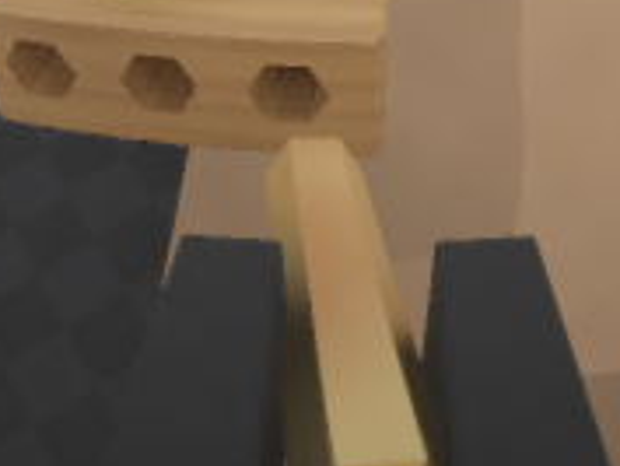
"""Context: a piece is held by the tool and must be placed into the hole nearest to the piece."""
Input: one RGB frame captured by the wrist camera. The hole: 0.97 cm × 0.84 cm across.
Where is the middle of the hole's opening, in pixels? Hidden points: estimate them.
(288, 95)
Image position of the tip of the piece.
(313, 171)
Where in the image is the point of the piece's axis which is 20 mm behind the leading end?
(334, 288)
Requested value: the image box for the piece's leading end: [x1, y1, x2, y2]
[274, 140, 352, 200]
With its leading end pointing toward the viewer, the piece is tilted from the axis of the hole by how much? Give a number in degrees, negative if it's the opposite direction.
-16
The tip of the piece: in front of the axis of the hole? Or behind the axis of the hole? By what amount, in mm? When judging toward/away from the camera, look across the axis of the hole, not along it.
1.8 mm in front
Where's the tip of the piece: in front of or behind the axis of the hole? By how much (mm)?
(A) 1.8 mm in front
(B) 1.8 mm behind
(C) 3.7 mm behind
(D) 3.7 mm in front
A
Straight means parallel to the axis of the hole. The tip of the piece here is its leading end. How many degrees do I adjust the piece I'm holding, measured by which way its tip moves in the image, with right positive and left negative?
8°
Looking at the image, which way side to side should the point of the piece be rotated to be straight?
Right
